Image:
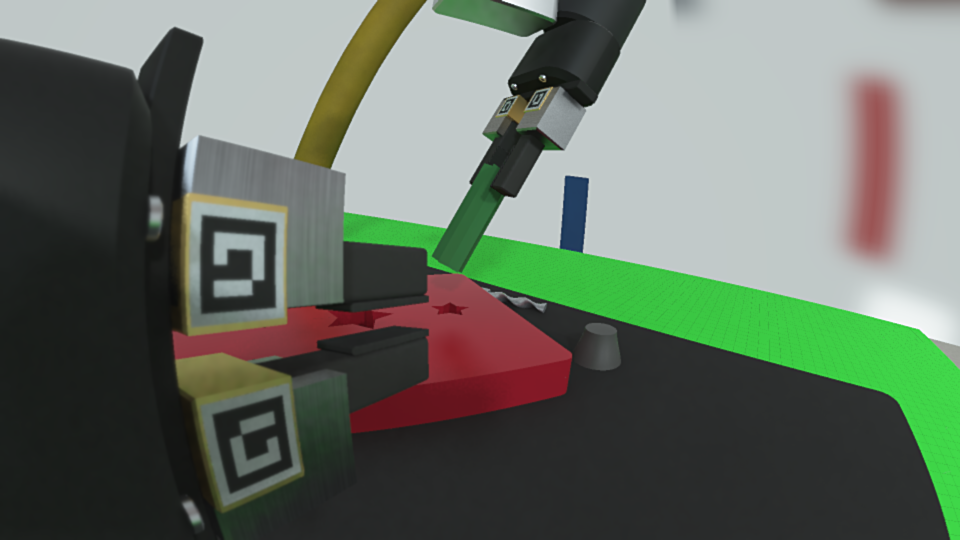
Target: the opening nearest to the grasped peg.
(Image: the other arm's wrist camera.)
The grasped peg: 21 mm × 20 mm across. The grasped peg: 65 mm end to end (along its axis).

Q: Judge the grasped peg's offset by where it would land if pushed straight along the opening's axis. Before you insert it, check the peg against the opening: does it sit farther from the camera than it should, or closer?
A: Farther
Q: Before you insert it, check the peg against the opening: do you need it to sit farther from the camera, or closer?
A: Closer
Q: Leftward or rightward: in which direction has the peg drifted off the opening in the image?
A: Leftward
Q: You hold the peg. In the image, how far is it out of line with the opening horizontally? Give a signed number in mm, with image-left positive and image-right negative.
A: +2.4 mm
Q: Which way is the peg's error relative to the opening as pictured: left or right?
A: Left
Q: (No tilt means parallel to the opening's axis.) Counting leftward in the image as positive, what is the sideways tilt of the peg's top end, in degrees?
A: -27.7°
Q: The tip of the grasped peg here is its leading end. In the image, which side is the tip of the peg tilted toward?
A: Left
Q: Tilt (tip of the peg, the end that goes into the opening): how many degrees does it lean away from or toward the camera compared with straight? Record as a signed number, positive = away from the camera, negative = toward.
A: -8.9°
